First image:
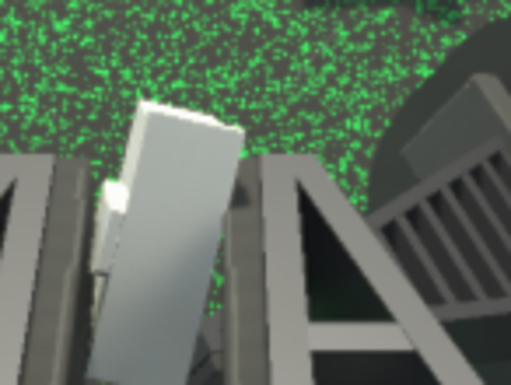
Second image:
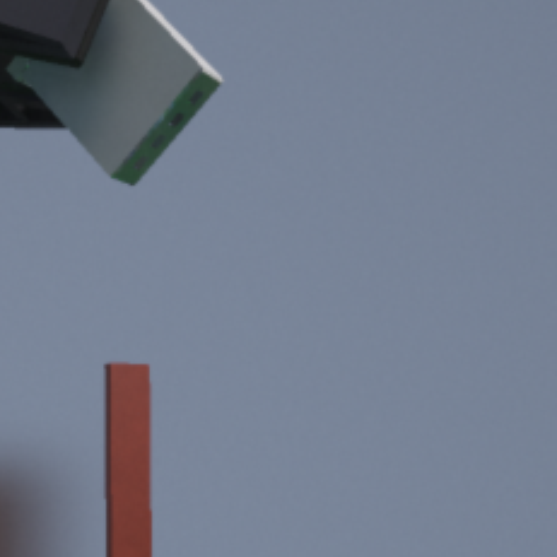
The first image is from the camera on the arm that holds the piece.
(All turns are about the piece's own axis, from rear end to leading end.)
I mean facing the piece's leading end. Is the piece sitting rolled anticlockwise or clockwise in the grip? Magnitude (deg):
Anticlockwise, 14°

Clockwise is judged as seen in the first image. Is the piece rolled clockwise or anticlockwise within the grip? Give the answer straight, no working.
Clockwise

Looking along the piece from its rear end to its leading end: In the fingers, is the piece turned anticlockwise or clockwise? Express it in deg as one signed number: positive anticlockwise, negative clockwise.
-14

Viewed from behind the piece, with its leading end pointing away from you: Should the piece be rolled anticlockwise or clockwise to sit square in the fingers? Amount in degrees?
Anticlockwise, 14°
